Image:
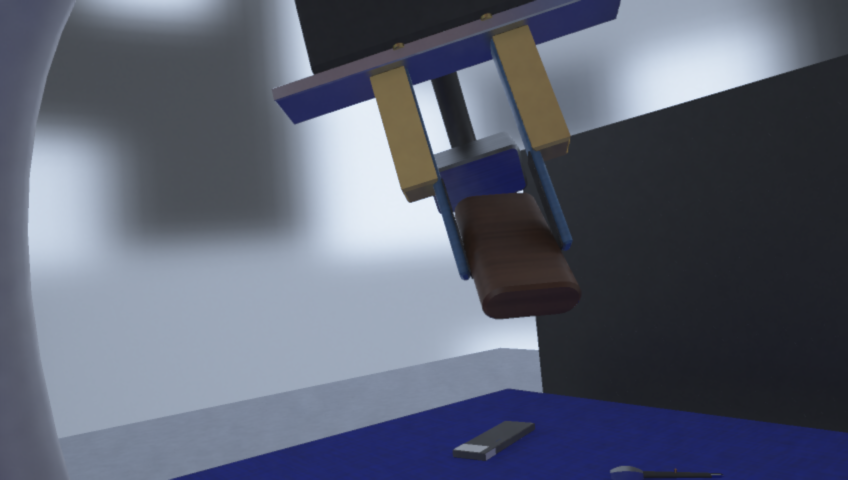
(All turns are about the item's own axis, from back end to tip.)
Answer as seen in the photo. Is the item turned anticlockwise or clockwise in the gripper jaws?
clockwise
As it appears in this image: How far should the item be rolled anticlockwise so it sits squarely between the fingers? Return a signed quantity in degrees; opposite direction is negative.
+15
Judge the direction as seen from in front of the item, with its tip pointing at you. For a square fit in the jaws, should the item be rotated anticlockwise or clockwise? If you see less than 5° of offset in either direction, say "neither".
anticlockwise
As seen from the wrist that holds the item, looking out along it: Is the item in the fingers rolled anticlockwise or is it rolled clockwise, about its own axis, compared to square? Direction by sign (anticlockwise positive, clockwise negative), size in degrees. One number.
+15
